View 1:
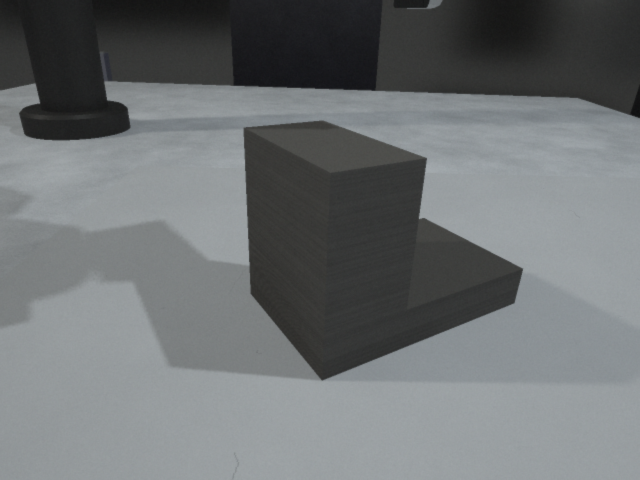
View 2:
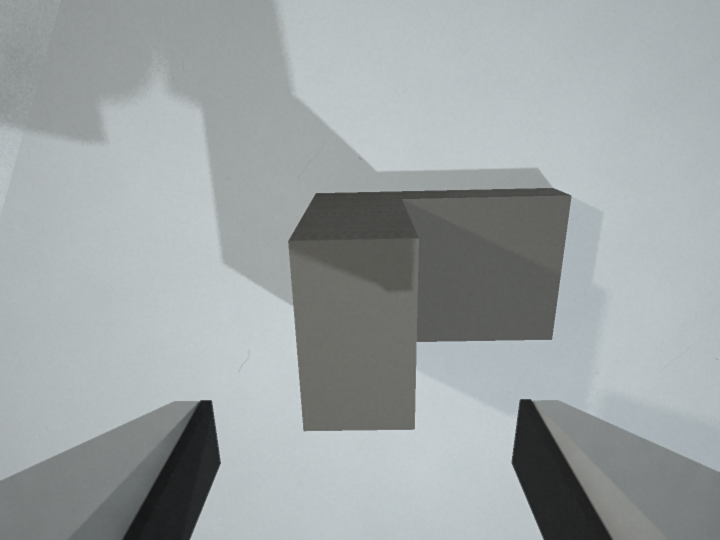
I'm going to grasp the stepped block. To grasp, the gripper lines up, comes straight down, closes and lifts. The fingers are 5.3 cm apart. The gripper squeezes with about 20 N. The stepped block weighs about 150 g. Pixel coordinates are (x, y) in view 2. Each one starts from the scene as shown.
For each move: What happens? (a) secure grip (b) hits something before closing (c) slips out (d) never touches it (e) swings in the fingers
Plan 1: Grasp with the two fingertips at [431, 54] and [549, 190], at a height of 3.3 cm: d
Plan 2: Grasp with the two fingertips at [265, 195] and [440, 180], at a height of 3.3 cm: a
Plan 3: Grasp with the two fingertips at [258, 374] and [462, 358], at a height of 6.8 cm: d
